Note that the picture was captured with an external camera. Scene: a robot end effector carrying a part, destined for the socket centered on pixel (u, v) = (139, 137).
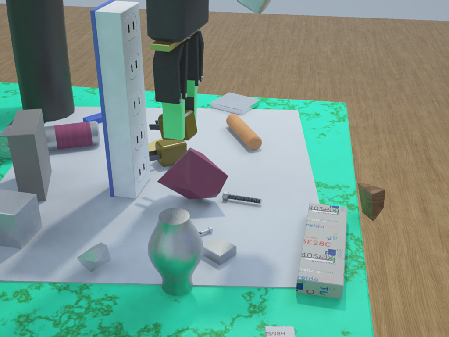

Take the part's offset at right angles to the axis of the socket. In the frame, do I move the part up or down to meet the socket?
down
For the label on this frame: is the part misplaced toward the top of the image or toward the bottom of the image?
Top
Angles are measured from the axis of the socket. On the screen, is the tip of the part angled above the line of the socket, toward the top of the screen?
No
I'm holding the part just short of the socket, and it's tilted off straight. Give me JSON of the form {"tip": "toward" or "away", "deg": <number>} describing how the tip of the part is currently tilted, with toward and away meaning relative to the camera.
{"tip": "away", "deg": 15.8}
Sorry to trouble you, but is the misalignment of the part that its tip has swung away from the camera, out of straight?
Yes
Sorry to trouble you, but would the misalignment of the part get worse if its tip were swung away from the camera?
Yes
